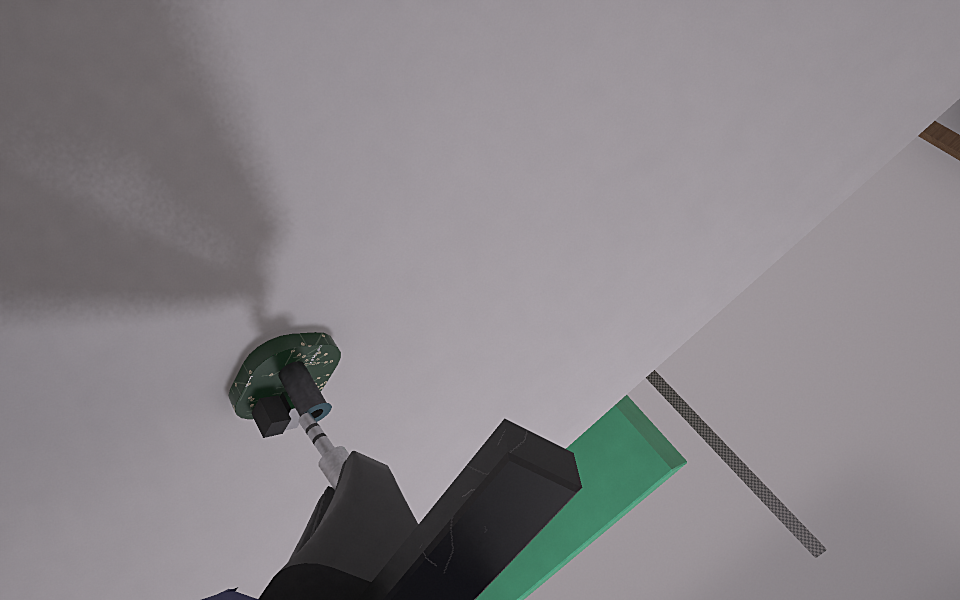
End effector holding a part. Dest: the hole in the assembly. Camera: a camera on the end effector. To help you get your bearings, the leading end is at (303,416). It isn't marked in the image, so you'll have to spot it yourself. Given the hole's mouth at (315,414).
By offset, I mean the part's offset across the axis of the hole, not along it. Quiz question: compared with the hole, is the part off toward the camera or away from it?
Toward it
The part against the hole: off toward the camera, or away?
toward the camera
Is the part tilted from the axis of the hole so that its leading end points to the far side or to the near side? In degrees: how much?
6° to the far side
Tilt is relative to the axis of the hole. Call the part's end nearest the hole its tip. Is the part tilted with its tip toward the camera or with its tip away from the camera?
It's tilted 6° with its tip away from the camera.
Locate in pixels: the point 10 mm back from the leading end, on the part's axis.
(323,445)
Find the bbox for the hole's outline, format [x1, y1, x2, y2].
[308, 408, 323, 419]
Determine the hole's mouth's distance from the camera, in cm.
14.8 cm
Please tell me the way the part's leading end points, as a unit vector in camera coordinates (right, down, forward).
[-0.64, -0.59, 0.49]
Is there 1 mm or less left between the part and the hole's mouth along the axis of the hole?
yes
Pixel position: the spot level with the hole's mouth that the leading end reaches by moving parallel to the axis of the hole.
(303,415)
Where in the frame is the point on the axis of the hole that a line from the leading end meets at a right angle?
(316,414)
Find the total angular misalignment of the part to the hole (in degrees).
7
